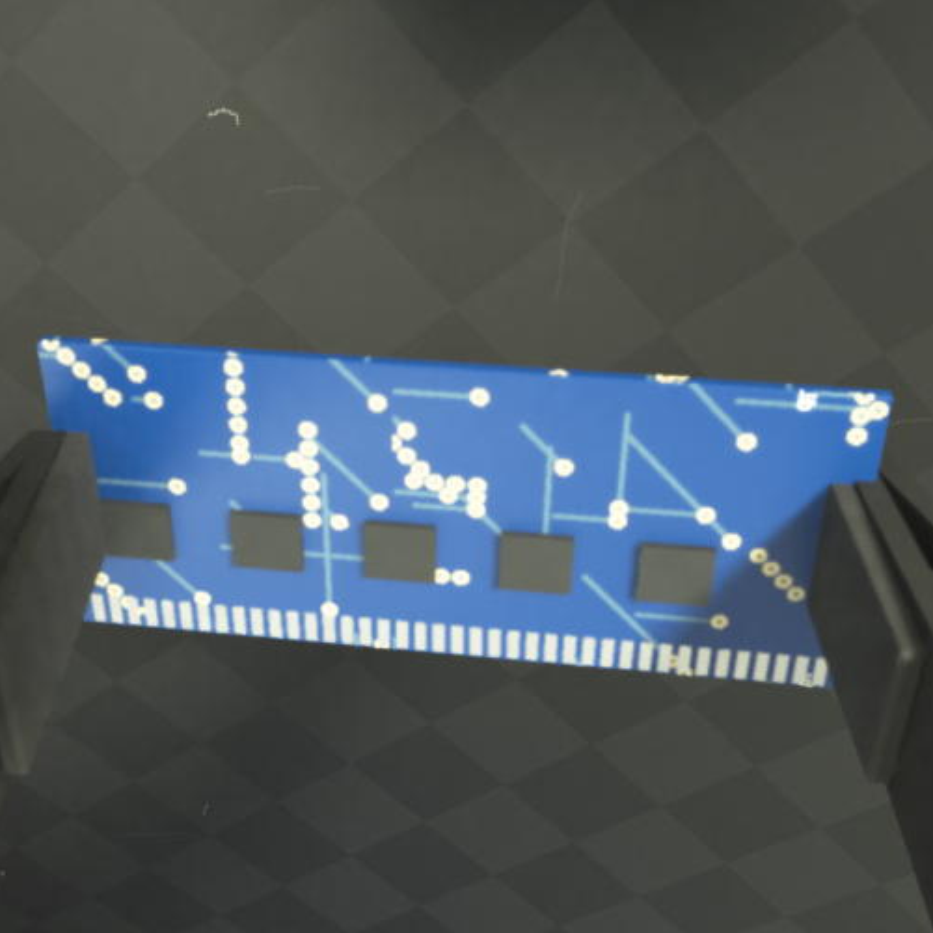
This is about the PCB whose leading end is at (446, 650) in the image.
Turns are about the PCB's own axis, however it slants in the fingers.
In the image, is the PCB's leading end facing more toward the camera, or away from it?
away

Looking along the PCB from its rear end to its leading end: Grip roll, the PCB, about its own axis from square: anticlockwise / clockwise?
clockwise
